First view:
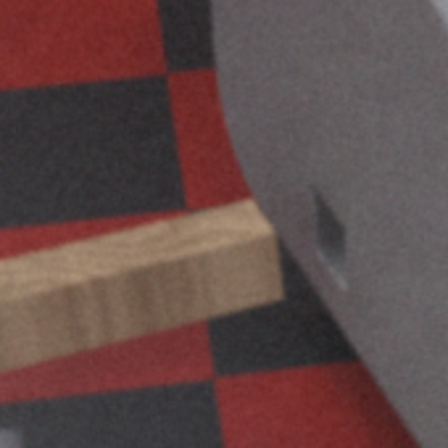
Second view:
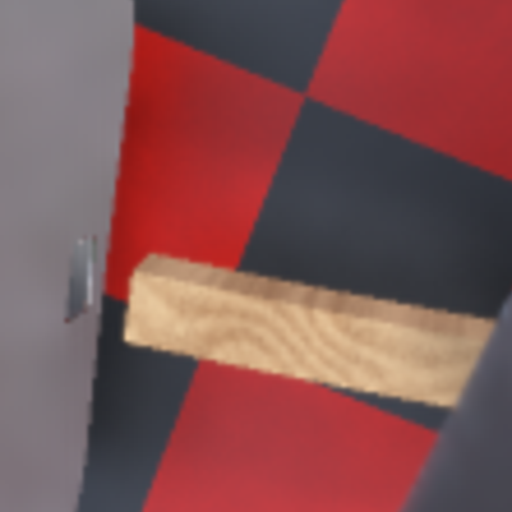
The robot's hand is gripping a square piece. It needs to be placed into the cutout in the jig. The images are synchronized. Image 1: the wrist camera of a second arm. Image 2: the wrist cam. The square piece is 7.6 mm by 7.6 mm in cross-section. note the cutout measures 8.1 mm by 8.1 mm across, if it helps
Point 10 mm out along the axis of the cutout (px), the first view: (236, 263)
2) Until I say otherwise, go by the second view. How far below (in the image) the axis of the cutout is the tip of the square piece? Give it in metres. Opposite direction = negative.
+0.0009
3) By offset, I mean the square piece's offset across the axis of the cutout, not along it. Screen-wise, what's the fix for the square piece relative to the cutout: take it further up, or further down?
Take it further up on the screen.
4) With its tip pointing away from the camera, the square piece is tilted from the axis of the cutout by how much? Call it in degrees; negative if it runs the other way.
-1.5
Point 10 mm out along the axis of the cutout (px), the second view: (172, 293)
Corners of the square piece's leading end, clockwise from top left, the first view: (252, 199), (275, 233), (283, 298), (259, 263)
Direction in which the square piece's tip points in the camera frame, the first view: [0.93, -0.24, 0.27]
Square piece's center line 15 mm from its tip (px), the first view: (123, 285)
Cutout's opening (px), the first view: (329, 238)
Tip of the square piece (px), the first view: (267, 248)
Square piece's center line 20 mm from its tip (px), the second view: (324, 335)
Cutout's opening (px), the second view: (81, 278)
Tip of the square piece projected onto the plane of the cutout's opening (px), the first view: (325, 233)
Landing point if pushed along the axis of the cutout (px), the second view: (80, 286)
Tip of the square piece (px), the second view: (137, 296)
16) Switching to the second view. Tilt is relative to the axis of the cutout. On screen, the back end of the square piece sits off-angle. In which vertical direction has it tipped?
Down
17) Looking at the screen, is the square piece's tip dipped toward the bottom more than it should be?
No
